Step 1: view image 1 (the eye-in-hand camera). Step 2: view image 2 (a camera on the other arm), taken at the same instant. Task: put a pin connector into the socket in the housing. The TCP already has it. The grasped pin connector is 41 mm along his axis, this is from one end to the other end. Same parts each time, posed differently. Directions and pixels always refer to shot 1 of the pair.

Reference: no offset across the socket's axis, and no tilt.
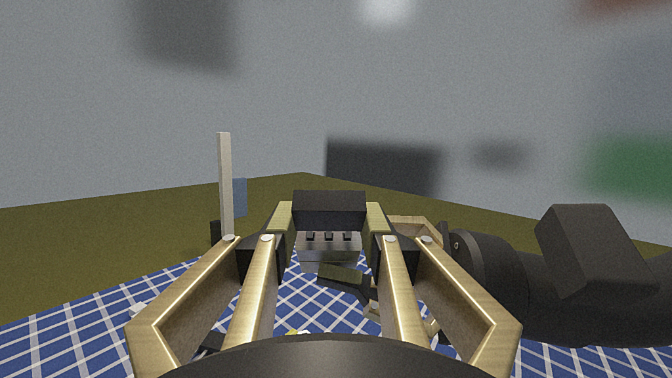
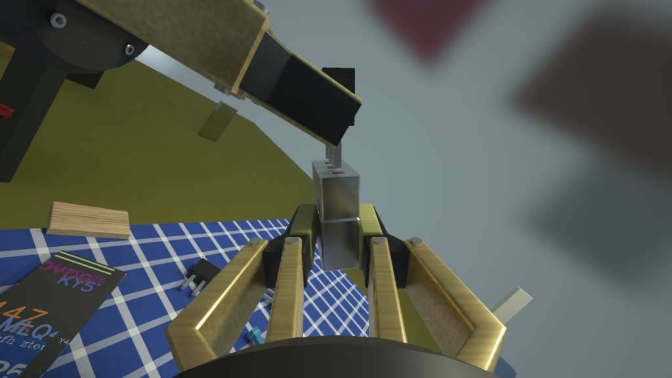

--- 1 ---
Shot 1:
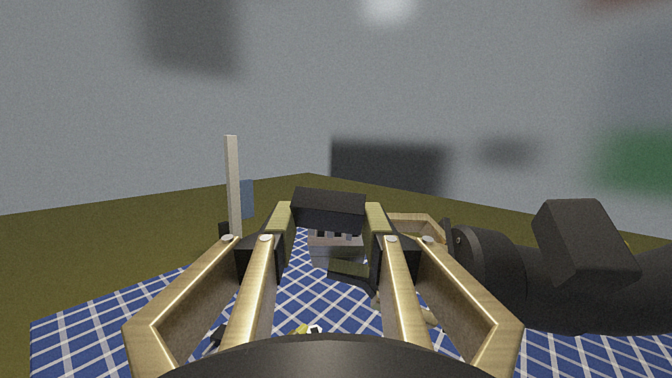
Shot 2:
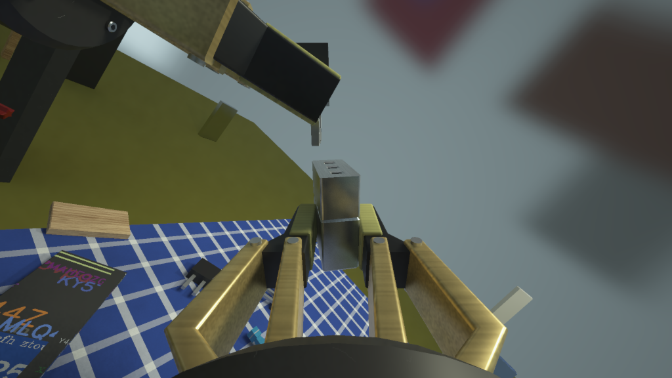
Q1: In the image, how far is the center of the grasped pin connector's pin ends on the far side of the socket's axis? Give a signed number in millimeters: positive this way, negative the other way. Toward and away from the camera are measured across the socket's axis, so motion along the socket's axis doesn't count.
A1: -7.2

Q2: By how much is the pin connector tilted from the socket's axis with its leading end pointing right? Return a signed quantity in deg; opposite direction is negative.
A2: 0

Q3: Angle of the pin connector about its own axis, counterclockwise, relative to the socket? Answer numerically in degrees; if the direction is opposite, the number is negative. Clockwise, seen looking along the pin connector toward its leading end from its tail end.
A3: -9

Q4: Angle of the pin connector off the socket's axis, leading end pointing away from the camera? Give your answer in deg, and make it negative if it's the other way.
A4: 0

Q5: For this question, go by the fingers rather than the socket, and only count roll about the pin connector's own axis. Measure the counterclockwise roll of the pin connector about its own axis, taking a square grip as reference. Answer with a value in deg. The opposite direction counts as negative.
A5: -9
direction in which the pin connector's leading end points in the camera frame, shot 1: [0.00, 0.60, 0.80]
